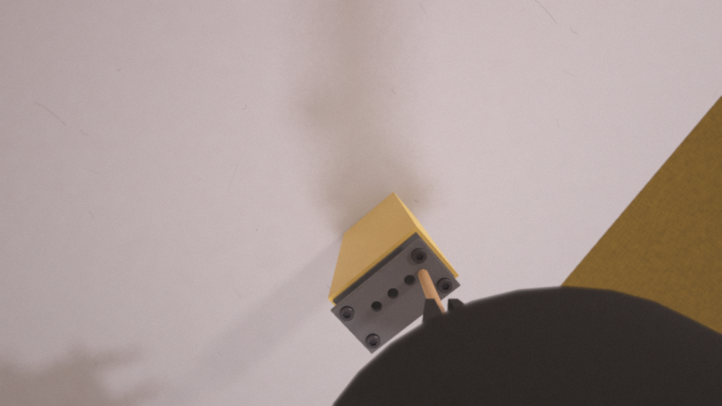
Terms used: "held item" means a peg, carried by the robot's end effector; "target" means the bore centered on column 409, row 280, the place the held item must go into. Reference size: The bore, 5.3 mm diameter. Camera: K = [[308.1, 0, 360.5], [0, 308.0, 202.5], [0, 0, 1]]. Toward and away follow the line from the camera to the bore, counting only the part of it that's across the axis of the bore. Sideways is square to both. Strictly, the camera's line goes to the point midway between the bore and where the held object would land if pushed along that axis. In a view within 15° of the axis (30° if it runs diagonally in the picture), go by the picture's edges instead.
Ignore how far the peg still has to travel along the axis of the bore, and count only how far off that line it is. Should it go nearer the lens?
No
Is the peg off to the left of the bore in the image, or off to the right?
It's off to the right.
